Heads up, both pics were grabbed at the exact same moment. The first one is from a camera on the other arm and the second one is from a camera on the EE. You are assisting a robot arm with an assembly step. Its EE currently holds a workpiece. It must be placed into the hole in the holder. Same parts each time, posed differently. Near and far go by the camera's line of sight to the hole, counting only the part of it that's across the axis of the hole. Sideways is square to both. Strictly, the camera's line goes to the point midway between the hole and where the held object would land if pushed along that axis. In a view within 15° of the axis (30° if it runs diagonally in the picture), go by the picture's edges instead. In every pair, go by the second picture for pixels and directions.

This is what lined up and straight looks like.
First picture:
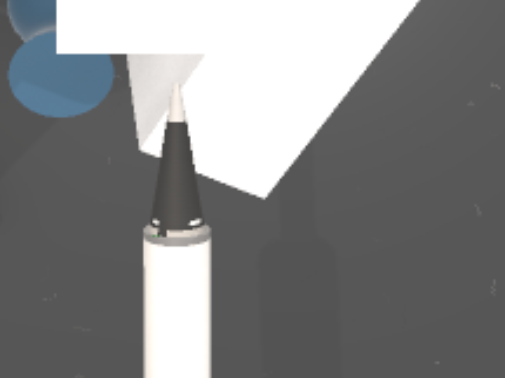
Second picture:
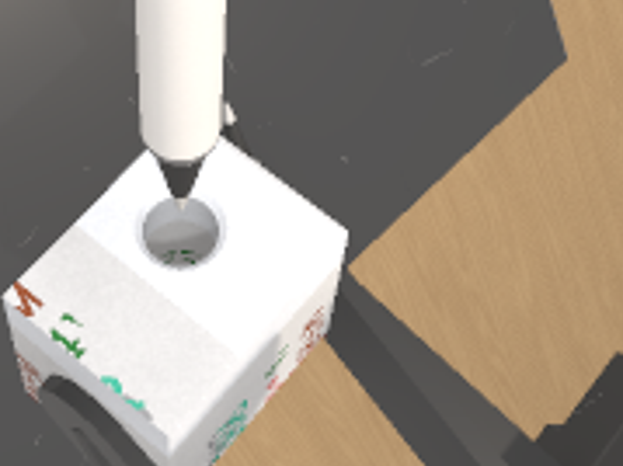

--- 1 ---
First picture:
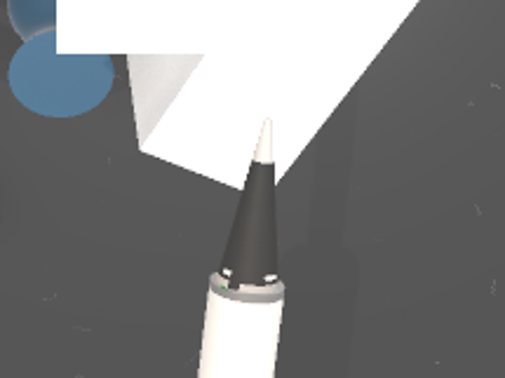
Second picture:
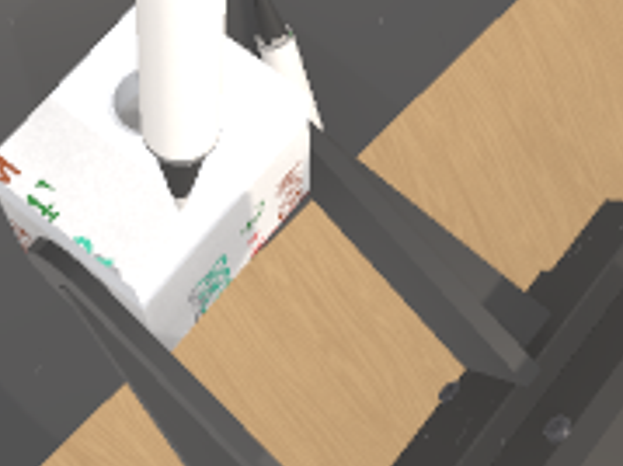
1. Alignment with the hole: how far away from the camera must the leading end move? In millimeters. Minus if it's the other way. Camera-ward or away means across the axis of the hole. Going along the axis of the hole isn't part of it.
23

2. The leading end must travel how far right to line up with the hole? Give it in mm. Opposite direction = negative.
-1

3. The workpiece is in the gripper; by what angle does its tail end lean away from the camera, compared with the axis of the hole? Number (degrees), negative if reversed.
4
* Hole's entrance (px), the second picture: (148, 95)

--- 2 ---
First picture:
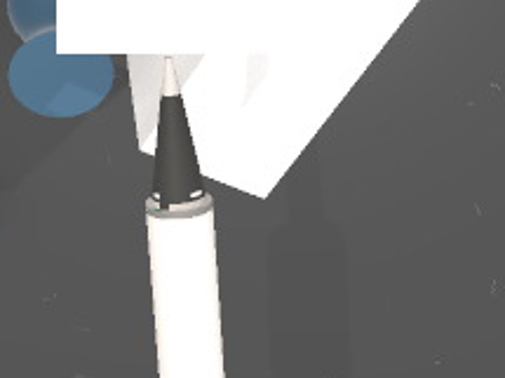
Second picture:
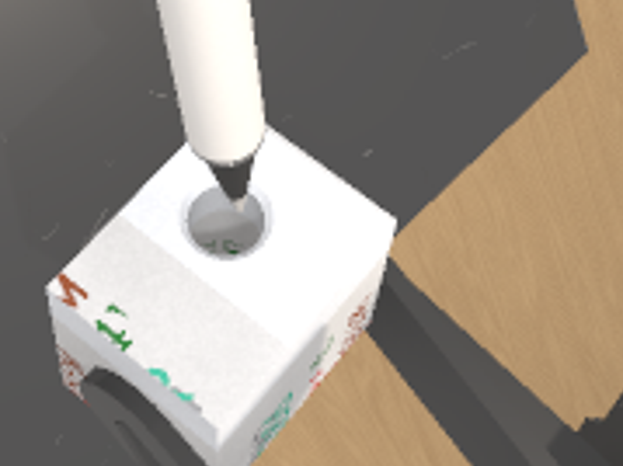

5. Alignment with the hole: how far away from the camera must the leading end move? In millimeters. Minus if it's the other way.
0

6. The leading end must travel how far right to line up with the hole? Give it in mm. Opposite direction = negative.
-2

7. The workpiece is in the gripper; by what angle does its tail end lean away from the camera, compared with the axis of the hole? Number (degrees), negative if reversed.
0
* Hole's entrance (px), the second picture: (226, 216)

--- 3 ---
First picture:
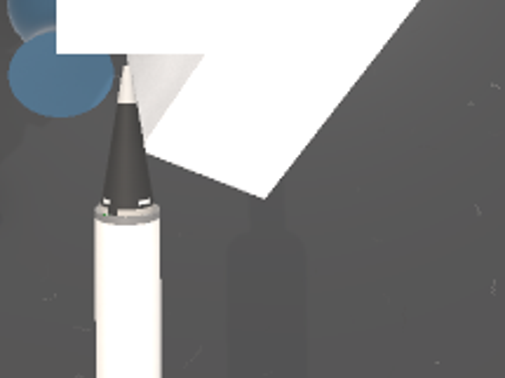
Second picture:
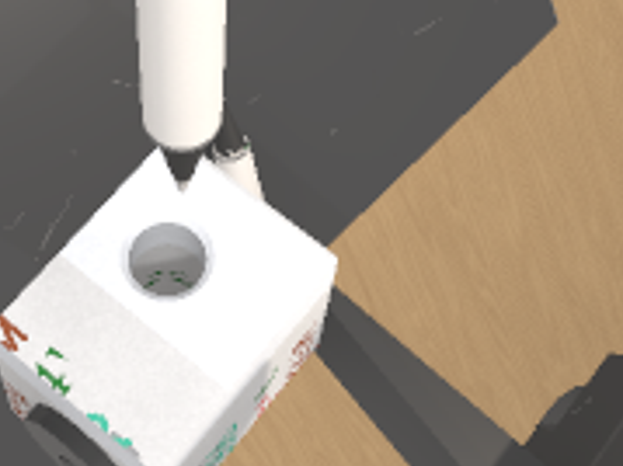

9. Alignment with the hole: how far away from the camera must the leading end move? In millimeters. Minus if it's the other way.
-8

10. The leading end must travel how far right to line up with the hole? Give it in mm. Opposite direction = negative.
-2

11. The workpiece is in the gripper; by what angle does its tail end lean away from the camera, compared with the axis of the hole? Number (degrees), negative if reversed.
1
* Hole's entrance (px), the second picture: (167, 255)

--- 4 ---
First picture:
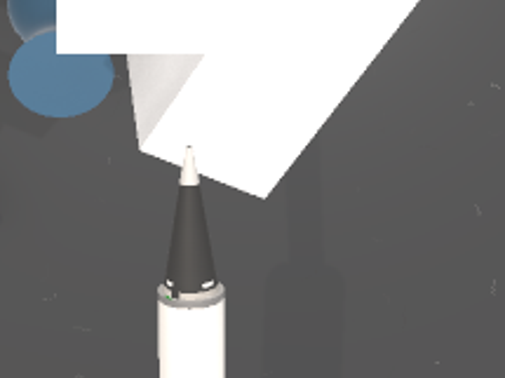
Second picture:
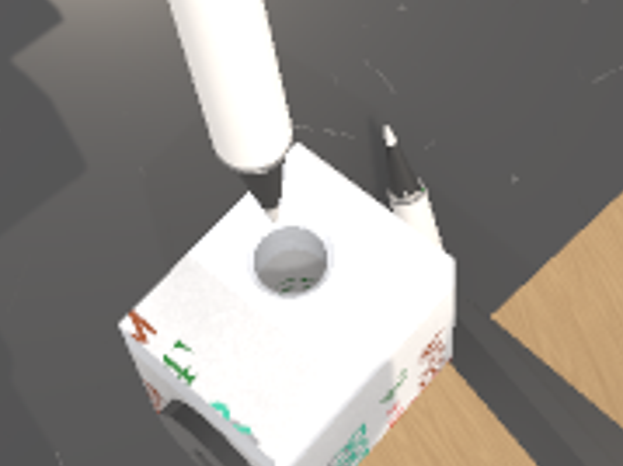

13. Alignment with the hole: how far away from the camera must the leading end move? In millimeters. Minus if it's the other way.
2

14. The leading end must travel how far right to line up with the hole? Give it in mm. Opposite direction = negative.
1

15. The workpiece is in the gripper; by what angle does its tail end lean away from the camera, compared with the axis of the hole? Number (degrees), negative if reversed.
2
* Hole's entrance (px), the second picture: (289, 256)

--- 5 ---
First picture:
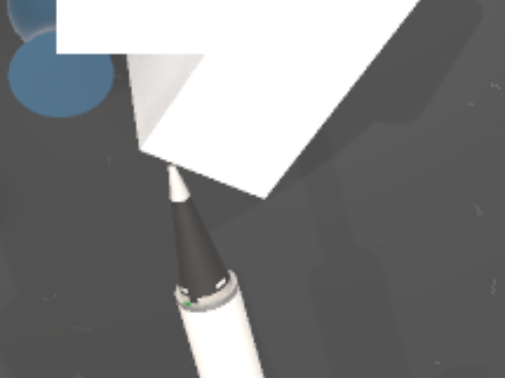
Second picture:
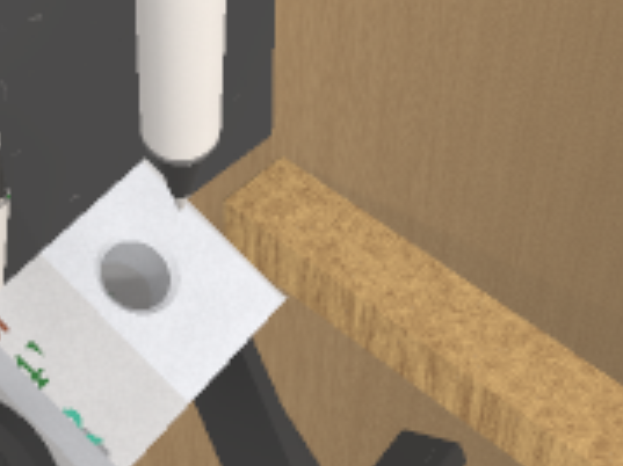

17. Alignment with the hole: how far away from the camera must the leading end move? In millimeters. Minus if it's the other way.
-1

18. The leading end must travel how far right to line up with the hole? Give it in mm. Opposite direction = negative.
1

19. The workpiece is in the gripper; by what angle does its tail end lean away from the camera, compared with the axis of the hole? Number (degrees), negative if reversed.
-13
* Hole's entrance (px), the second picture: (138, 271)
